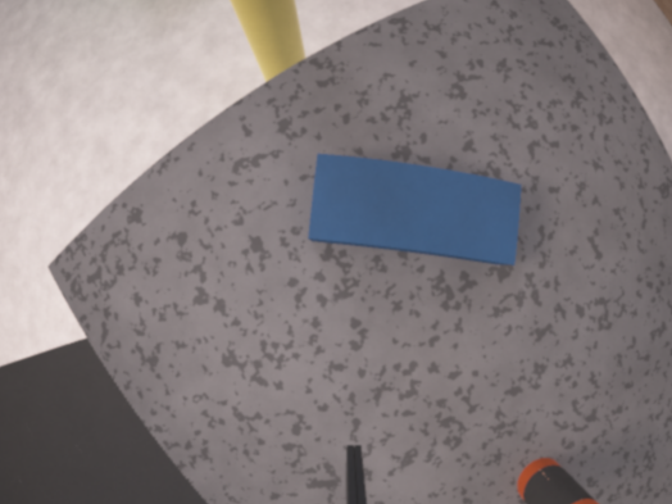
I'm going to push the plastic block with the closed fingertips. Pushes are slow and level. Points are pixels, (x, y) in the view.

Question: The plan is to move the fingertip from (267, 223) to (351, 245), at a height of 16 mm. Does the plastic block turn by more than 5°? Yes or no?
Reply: Yes

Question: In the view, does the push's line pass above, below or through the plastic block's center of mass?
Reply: Below it

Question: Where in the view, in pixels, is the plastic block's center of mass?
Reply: (416, 210)

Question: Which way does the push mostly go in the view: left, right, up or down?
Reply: right
